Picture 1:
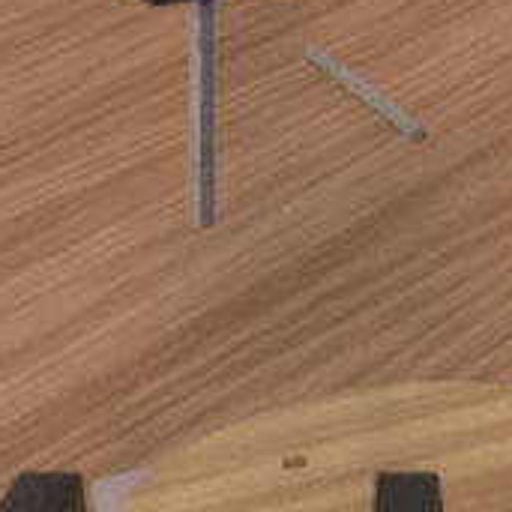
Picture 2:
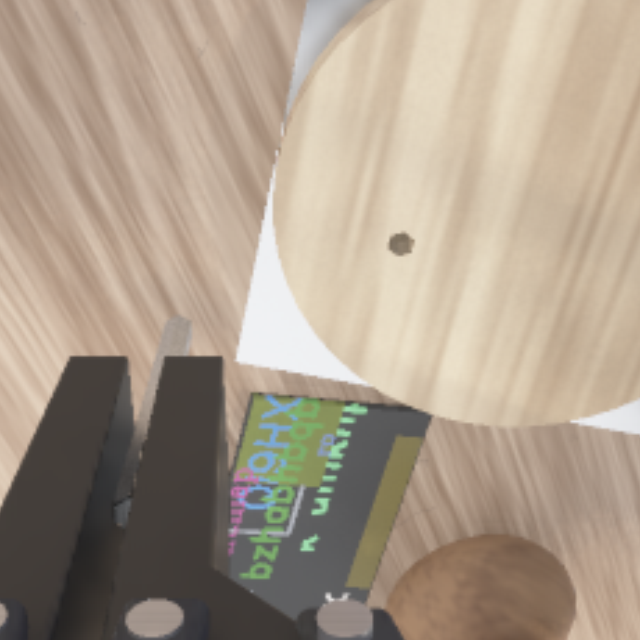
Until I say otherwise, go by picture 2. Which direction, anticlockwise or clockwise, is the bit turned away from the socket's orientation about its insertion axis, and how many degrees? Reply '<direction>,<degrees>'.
anticlockwise,12

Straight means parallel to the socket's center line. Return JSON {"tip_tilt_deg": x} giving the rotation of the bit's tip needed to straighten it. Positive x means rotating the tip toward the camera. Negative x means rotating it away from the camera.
{"tip_tilt_deg": 11}

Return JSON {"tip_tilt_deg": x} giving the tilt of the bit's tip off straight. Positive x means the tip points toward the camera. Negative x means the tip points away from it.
{"tip_tilt_deg": -11}

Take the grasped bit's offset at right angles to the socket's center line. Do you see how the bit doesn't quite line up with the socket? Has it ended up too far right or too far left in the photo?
It's ended up too far left.

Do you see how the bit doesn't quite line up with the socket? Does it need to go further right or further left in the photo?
It needs to go further right.

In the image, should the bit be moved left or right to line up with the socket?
Right
